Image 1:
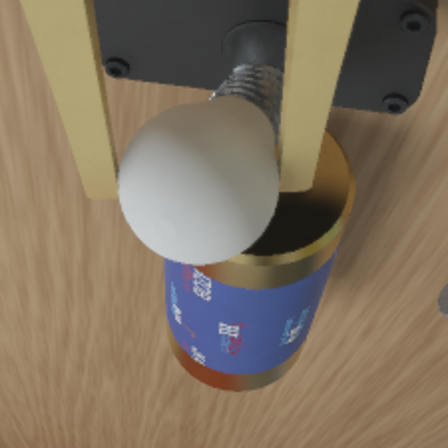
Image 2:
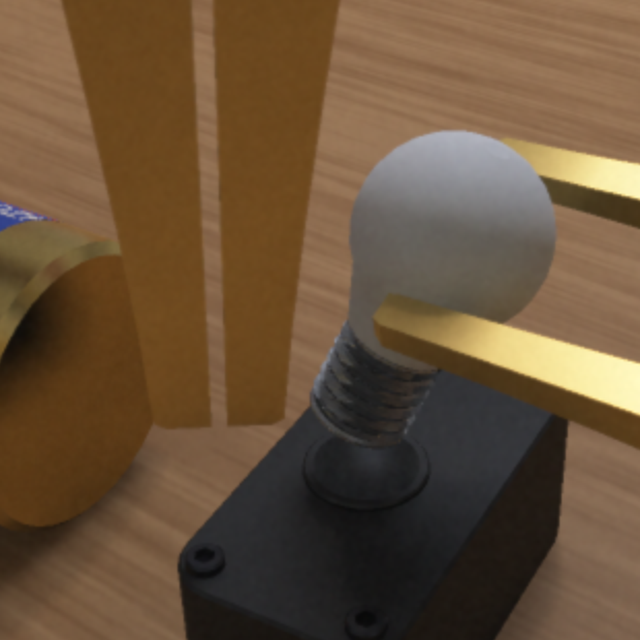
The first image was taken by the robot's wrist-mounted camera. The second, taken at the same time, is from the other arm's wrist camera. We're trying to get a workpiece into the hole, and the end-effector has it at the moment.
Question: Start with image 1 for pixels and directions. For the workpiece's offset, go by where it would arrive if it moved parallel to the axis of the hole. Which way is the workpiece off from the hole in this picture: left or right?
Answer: right
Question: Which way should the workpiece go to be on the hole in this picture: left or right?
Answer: left
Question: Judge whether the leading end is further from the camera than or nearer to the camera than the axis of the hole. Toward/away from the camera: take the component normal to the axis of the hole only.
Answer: Further
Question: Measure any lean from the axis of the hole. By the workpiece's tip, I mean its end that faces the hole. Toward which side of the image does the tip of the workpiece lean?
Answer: Right
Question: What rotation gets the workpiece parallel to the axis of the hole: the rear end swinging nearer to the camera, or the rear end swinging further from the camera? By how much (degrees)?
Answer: Further, 19.4°
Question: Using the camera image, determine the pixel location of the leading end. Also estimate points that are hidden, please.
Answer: (262, 94)
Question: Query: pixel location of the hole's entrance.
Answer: (266, 55)
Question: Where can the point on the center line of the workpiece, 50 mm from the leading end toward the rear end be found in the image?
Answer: (166, 228)
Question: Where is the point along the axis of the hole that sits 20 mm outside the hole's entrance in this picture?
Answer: (252, 126)
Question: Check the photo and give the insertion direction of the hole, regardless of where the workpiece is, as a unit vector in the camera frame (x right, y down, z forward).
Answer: [0.16, -0.81, 0.57]
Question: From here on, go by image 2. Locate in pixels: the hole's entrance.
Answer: (366, 463)
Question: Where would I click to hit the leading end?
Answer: (356, 415)
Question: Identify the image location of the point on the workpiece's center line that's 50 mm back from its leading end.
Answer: (495, 153)
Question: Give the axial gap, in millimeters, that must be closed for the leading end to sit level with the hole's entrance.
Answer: 10 mm
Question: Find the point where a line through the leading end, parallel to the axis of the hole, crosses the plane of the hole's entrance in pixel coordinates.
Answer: (357, 463)
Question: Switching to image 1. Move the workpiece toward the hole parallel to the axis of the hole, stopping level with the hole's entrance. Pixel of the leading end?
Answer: (269, 59)
